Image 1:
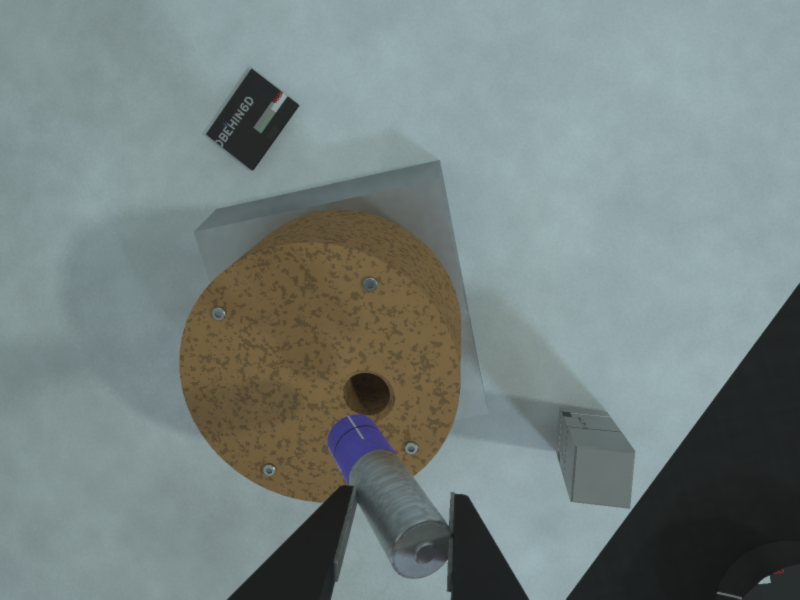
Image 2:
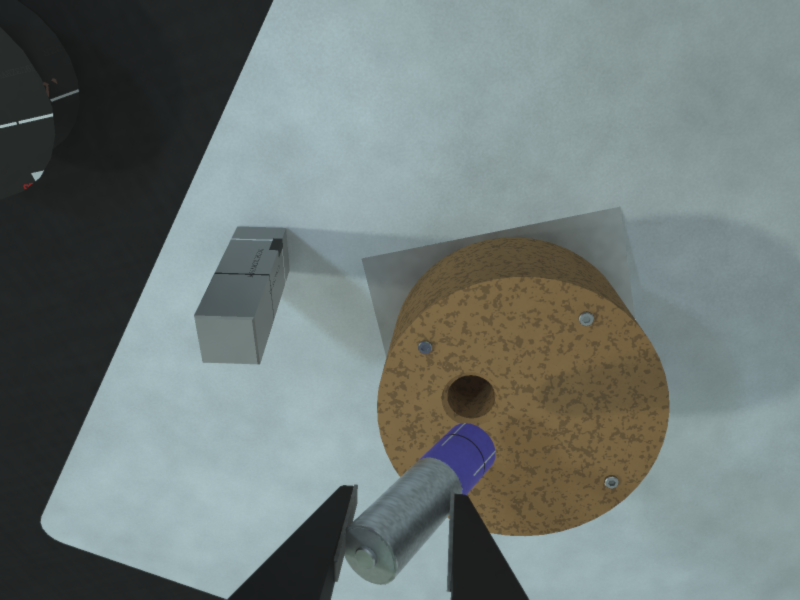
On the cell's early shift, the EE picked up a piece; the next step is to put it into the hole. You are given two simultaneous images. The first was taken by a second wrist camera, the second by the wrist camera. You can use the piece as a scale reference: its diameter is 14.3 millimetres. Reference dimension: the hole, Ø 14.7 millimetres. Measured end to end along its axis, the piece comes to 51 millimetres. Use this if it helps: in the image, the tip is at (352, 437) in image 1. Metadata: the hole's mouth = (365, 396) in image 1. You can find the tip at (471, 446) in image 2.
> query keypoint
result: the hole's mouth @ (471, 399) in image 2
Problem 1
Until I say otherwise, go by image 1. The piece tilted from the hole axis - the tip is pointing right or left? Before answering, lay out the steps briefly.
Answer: Tip at (352, 437)
50 mm back along its center line: (423, 550)
If it were straight, that would be at (313, 562)
The difference has a component of 102.4 px right
At about 4.88 px/mm, that's 102.4 / 4.88 = 21.0 mm
Its back end leans asin(21.0 / 50) = 25° that way, so its tip points left
Answer: Left

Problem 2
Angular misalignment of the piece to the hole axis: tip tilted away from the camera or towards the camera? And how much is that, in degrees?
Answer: Away, 9°
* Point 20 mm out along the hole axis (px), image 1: (355, 428)
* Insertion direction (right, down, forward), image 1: [0.09, -0.32, 0.94]
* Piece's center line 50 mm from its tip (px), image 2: (367, 555)
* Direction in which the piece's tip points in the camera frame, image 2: [0.52, -0.28, 0.81]
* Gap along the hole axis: 26.4 mm
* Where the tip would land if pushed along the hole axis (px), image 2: (470, 401)
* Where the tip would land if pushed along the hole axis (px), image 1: (365, 394)
